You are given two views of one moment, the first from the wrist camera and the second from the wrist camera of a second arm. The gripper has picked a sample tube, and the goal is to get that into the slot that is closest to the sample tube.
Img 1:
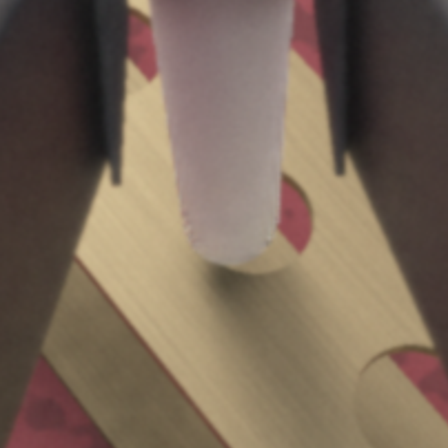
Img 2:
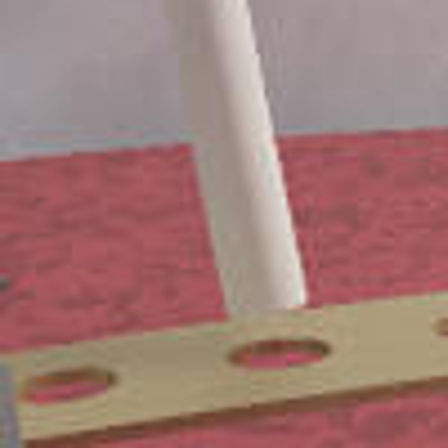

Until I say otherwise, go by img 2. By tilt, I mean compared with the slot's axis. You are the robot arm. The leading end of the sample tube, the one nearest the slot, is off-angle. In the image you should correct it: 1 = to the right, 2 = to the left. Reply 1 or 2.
2

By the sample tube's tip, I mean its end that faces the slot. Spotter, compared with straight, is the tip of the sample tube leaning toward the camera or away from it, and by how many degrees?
Toward the camera, 11°

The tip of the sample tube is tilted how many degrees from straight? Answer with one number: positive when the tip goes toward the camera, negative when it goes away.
+11°

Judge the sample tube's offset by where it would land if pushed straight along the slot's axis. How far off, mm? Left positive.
1.0 mm

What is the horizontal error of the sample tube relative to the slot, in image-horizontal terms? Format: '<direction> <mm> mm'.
left 1.0 mm

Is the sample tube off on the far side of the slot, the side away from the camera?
Yes

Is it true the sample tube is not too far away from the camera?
No

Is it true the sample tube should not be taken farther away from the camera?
Yes
